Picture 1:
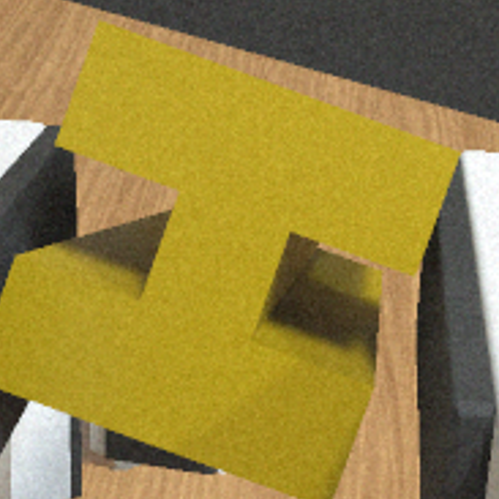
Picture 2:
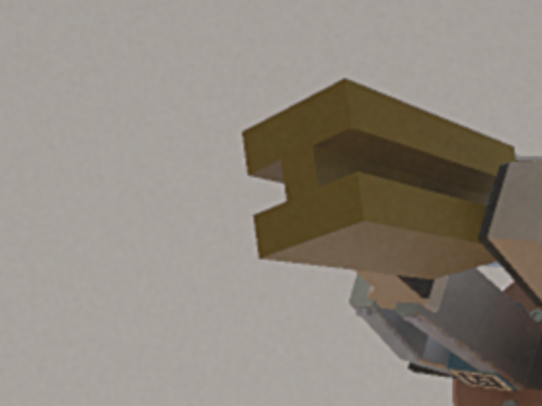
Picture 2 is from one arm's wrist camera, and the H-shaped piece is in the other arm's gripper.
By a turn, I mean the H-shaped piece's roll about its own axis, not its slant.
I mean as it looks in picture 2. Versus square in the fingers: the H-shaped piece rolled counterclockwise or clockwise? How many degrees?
counterclockwise, 16 degrees
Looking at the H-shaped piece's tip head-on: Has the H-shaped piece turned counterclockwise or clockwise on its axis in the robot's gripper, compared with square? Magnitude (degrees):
counterclockwise, 16 degrees
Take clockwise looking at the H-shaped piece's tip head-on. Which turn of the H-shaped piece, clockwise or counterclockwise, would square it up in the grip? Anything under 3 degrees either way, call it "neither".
clockwise
